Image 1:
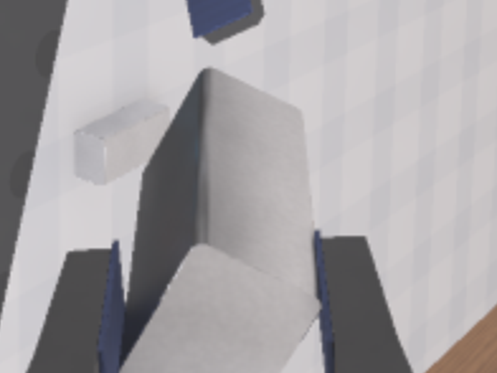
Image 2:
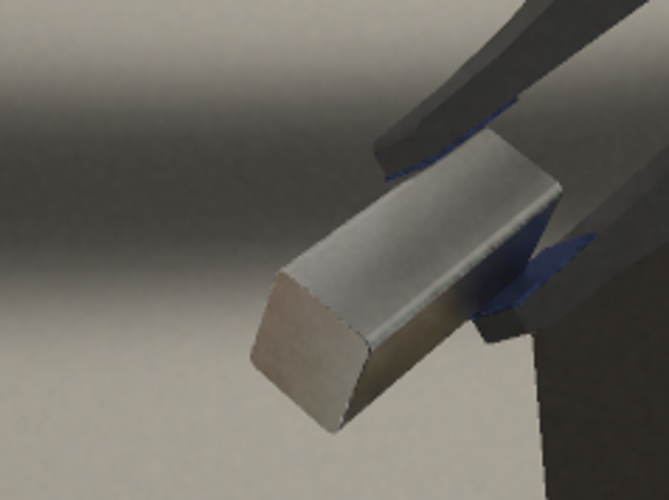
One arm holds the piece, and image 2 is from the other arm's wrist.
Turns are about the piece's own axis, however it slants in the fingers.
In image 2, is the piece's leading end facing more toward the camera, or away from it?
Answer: toward

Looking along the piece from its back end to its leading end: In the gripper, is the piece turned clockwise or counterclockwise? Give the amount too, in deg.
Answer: clockwise, 31.2 deg

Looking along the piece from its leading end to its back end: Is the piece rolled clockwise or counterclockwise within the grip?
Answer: counterclockwise
